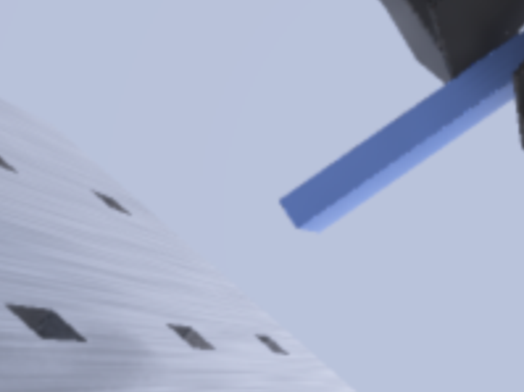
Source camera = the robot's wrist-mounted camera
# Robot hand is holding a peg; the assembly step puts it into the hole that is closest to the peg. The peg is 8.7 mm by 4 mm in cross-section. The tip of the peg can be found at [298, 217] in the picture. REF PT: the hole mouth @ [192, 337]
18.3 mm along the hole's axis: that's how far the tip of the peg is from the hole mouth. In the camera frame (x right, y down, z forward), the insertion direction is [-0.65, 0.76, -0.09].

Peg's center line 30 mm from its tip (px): [514, 67]
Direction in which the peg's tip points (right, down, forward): [-0.82, 0.56, 0.05]
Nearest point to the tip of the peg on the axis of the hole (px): [298, 216]
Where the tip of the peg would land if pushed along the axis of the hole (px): [190, 340]
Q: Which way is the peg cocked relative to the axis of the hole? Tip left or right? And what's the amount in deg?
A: Left, 14 degrees
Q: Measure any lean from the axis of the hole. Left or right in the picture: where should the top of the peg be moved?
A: Left
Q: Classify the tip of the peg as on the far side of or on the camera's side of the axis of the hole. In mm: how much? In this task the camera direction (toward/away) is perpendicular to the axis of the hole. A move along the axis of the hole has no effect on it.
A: Camera's side, 2.2 mm
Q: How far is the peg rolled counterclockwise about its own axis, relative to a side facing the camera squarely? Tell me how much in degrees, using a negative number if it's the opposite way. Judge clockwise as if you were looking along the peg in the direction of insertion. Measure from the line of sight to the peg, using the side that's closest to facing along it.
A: -13
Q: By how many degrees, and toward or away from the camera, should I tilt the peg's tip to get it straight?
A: 10 degrees, toward the camera.
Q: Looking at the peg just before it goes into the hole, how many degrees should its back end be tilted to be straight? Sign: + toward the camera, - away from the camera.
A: -10°
